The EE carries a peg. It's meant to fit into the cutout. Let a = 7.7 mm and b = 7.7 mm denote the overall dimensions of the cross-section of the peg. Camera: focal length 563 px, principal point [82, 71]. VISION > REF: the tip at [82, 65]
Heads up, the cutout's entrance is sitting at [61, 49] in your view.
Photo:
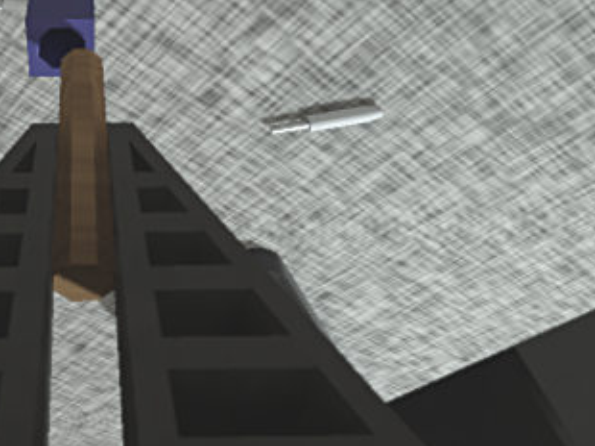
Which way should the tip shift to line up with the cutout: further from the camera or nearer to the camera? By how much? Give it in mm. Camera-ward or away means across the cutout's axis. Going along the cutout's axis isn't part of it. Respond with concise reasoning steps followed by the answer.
Tip at [82, 65], cutout at [61, 49]
Gap along the axis ≈ 3.3 mm
Pushed straight in, it lands at [81, 56]
Its miss has a component of 6.7 px further from the camera
Scale that way ≈ 4.38 px/mm
Offset = 6.7 / 4.38 = 1.5 mm
Answer: Nearer, 1.5 mm
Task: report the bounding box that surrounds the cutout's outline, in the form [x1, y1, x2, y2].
[37, 29, 84, 68]
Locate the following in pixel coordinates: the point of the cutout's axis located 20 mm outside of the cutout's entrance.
[58, 117]
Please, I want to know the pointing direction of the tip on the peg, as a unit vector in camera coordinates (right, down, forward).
[-0.01, -0.58, 0.81]
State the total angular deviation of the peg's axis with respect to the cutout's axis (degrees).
0°
